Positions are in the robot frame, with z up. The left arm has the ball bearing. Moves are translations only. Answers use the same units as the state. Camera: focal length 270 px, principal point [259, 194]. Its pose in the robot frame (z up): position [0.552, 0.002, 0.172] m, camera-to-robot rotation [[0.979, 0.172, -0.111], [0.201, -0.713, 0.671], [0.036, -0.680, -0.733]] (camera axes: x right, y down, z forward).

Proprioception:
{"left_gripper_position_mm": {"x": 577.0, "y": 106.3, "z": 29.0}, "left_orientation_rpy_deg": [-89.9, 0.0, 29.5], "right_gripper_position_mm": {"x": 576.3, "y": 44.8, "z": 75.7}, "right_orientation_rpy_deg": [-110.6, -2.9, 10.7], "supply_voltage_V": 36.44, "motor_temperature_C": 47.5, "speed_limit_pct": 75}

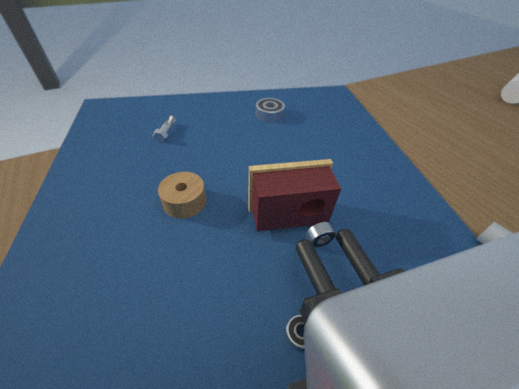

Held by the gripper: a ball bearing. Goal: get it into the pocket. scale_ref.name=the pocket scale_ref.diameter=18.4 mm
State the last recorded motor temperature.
47.5 C

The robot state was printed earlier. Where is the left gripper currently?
{"x": 577.0, "y": 106.3, "z": 29.0}

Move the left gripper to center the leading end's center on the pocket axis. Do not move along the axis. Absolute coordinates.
{"x": 579.0, "y": 107.1, "z": 29.0}
